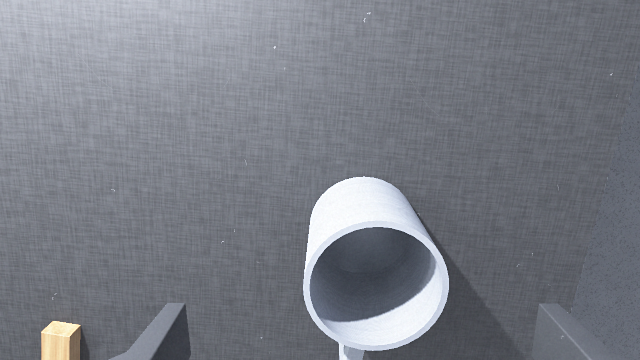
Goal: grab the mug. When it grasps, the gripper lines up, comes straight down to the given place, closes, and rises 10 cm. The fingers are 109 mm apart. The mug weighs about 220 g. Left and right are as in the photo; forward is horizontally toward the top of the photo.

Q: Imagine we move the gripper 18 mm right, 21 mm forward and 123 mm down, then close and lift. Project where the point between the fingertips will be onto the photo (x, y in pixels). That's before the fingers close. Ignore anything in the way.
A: (374, 170)

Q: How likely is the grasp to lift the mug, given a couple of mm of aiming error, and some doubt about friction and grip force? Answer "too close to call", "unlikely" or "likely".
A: unlikely

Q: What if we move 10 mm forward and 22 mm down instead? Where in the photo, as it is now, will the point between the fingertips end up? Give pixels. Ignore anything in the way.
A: (356, 267)
